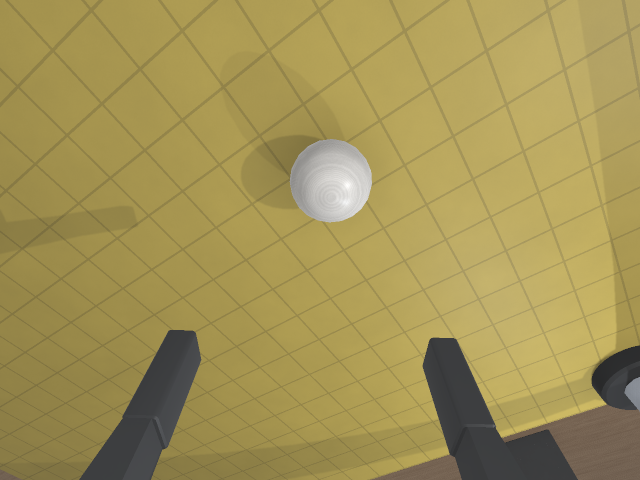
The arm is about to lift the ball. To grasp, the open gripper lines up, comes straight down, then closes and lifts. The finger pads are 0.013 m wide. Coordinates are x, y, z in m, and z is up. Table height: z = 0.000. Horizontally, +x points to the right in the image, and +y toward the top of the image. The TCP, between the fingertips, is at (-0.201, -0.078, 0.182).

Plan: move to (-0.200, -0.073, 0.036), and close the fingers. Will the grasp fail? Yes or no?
No

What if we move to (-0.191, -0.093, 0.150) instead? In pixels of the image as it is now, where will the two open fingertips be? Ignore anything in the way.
(249, 316) and (424, 321)

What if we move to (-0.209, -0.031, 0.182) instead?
(142, 229) and (422, 238)
